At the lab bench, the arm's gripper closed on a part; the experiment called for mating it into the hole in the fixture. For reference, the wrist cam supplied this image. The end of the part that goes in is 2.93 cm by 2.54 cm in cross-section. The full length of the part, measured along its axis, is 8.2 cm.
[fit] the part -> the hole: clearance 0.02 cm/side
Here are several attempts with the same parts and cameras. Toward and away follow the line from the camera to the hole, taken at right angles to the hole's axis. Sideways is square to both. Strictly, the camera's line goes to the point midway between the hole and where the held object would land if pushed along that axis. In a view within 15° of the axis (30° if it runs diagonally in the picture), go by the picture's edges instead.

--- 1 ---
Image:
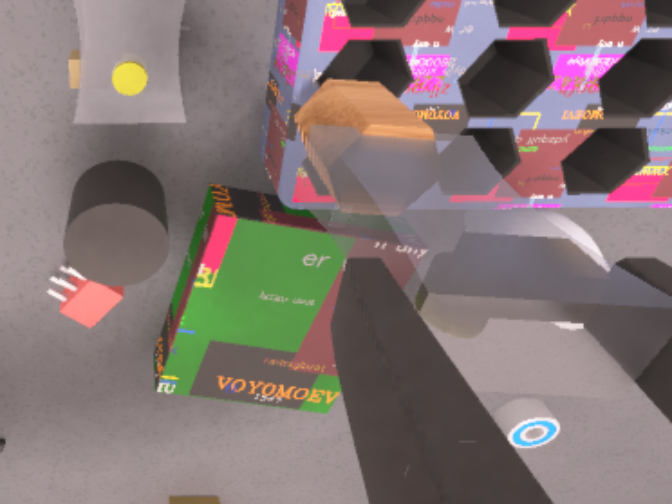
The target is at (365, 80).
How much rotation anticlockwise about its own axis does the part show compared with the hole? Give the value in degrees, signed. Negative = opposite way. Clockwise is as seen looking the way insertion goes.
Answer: -4.6
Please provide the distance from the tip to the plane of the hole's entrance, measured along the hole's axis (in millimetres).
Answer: 14.1

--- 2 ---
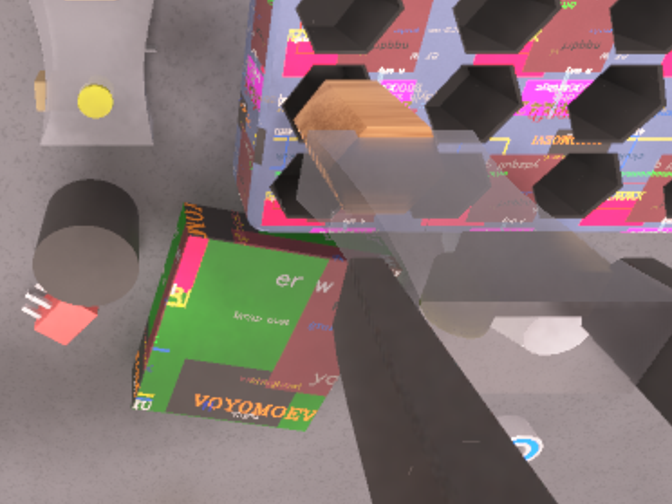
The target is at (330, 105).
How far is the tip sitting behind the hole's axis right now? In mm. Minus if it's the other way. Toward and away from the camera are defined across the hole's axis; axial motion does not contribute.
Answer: 0.0
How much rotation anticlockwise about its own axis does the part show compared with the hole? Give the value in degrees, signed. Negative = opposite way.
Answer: 0.0
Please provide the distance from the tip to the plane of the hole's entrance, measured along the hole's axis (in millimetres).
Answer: 9.0

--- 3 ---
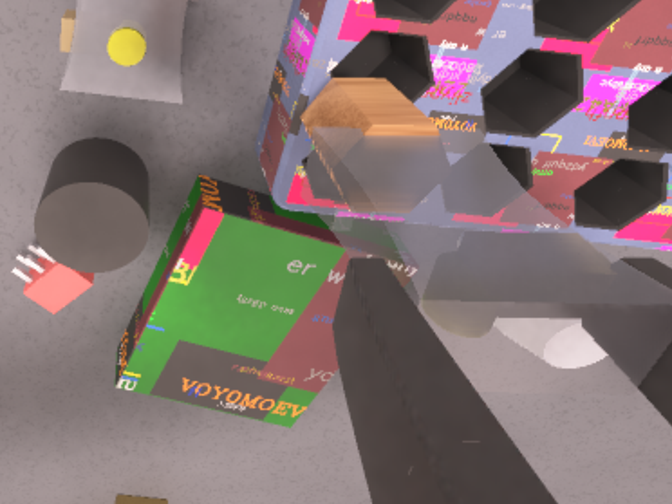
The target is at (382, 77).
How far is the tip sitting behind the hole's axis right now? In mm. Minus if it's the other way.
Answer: +1.6
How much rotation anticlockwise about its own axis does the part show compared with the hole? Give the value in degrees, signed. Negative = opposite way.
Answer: +6.5
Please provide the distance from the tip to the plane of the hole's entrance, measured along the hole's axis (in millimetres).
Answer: 2.3

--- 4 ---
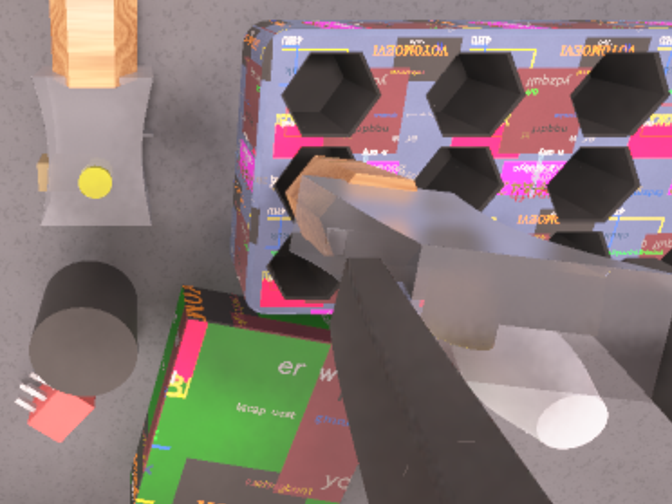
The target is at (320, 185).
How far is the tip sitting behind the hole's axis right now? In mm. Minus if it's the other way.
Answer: +0.1
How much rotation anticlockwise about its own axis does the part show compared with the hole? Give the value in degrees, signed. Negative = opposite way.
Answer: -7.2
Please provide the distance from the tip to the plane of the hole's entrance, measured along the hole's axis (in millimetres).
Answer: 8.4

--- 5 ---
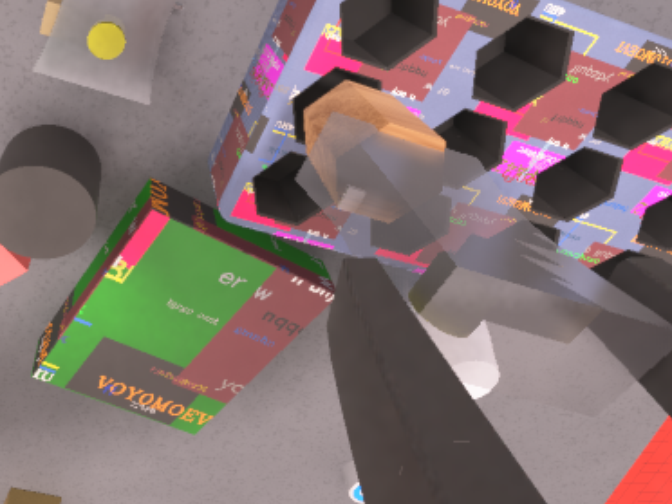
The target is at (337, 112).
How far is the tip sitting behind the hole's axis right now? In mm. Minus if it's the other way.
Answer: +0.1
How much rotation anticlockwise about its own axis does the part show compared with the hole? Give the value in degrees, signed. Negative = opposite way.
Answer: -0.3
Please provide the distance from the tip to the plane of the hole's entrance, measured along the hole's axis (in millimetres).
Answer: 7.3

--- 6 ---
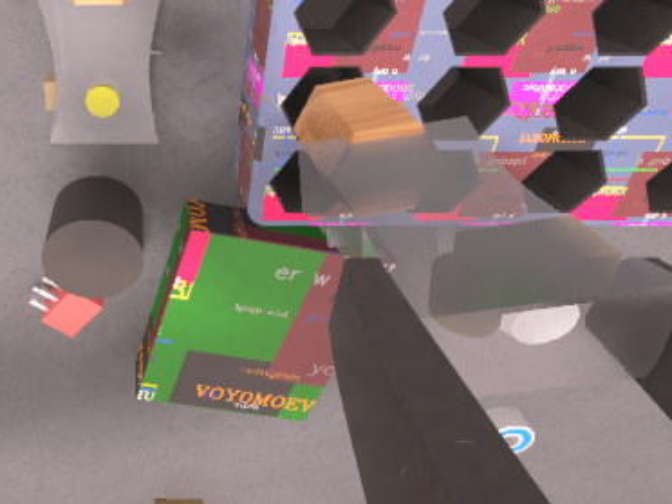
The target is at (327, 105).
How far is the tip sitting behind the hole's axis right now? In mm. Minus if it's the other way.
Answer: -3.6
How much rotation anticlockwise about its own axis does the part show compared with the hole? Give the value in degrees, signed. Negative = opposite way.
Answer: +11.3
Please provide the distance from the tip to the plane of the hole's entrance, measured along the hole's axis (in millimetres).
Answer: 16.2

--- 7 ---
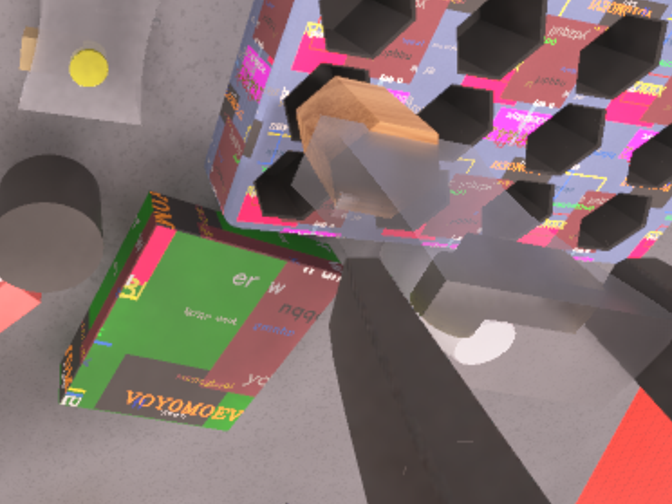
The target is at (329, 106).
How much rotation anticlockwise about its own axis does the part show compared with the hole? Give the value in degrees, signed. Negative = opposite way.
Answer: -1.0
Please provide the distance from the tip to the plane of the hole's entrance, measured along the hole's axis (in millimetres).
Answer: 8.0
